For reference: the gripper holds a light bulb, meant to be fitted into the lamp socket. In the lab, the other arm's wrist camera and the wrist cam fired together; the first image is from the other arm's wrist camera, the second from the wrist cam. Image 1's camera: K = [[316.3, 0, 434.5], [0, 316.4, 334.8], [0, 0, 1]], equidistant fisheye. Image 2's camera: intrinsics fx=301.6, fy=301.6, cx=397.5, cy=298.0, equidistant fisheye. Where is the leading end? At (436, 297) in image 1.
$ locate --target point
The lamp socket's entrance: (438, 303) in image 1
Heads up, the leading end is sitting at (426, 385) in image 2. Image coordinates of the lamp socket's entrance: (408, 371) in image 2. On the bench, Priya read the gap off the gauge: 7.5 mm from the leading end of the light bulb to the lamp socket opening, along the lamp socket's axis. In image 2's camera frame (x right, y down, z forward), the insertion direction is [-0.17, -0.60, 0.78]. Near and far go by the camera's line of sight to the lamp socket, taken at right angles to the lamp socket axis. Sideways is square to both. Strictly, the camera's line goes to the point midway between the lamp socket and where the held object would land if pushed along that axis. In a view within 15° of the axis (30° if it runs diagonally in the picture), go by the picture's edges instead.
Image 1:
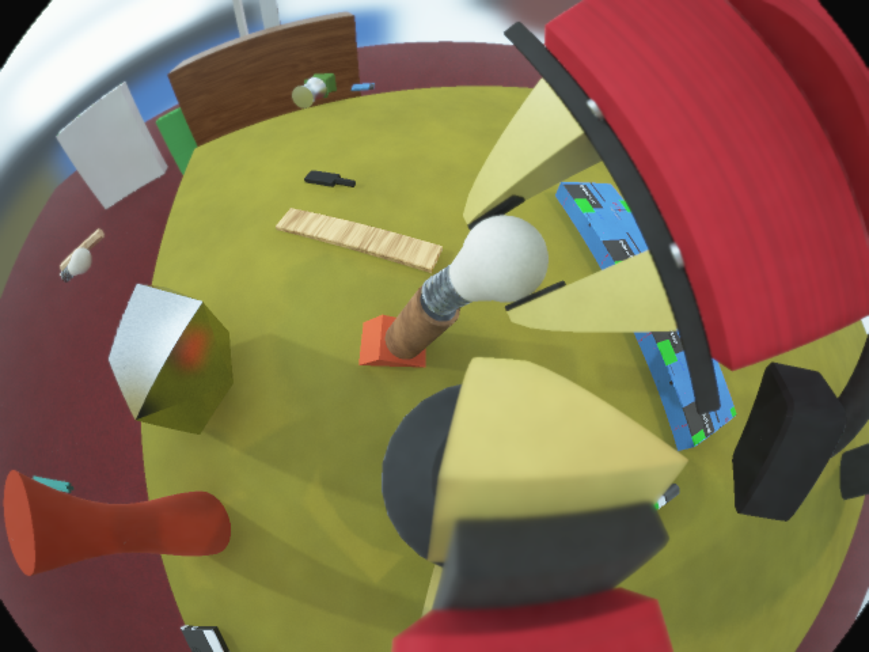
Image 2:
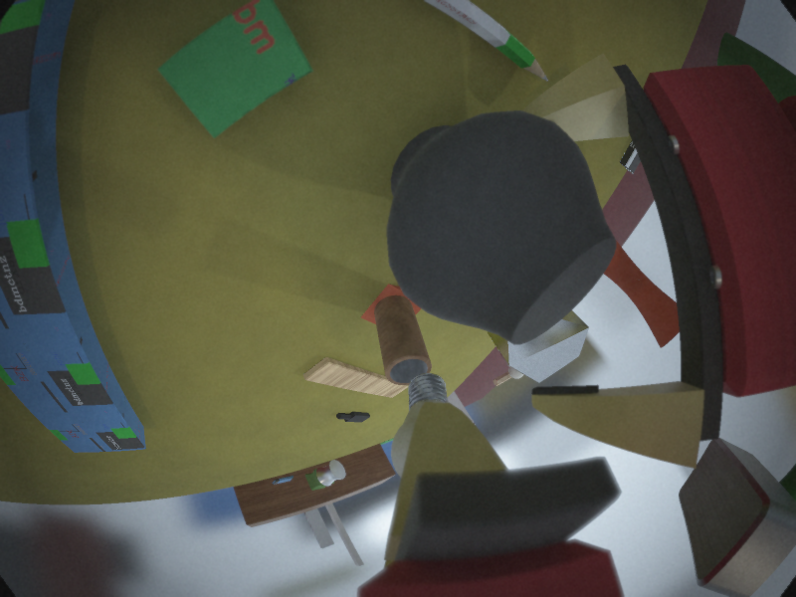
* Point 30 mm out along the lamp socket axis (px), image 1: (483, 256)
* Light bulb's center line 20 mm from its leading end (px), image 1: (480, 272)
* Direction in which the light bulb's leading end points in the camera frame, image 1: [-0.65, 0.29, 0.70]
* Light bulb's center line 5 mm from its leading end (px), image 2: (427, 395)
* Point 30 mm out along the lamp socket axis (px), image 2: (426, 441)
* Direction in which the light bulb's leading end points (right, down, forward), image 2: [0.02, -0.45, 0.89]
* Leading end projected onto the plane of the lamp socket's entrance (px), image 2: (422, 370)
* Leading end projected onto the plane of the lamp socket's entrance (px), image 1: (427, 307)
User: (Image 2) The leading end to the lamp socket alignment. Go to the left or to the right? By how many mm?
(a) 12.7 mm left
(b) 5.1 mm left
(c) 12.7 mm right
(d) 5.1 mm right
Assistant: b
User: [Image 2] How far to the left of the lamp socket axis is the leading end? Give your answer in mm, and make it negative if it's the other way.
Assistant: -5.1
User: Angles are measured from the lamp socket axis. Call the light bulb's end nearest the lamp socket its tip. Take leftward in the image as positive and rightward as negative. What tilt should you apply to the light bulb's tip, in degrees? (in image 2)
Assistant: 8.2°
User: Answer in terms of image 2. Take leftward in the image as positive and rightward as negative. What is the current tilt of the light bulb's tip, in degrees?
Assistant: -8.2°
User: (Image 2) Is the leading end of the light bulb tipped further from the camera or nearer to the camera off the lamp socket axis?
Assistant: Further
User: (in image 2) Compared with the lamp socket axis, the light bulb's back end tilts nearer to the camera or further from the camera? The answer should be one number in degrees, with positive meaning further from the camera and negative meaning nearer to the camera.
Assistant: -12.8
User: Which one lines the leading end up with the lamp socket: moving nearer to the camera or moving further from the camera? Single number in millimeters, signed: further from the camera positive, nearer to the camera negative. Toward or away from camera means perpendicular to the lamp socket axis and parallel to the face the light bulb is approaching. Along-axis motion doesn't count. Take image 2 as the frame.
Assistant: -1.5
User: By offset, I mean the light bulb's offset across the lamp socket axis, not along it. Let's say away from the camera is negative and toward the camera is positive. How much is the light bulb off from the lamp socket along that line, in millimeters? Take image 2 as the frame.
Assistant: -1.5 mm
